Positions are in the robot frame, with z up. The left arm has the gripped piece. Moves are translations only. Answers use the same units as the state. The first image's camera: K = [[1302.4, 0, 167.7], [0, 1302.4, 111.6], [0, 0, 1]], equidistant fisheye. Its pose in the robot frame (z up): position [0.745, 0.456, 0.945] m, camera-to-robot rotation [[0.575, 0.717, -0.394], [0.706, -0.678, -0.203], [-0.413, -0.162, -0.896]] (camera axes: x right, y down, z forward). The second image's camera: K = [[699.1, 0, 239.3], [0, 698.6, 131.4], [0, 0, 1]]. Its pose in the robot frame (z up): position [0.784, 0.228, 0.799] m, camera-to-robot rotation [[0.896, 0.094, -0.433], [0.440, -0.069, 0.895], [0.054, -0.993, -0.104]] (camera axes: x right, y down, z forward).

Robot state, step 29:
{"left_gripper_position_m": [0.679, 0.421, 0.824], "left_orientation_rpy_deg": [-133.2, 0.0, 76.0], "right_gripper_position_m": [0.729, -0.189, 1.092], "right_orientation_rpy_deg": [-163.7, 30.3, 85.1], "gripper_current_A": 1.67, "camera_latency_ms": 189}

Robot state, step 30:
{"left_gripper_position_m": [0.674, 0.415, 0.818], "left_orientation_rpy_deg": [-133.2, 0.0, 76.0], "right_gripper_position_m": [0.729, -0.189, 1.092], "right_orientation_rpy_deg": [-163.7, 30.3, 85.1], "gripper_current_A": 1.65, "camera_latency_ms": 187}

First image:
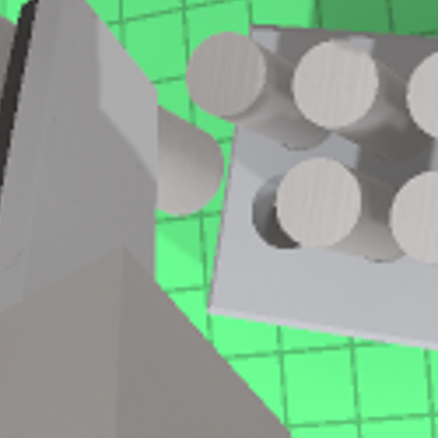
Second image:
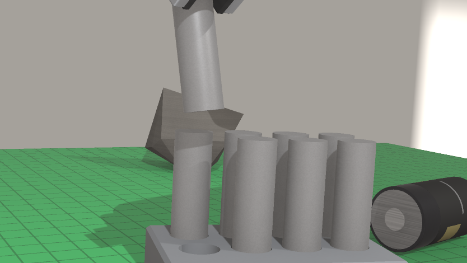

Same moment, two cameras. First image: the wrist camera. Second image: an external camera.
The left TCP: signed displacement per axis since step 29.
[-0.005, -0.006, -0.006]

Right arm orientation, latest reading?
[-163.7, 30.3, 85.1]

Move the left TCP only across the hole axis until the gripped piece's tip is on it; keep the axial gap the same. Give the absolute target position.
[0.675, 0.414, 0.818]
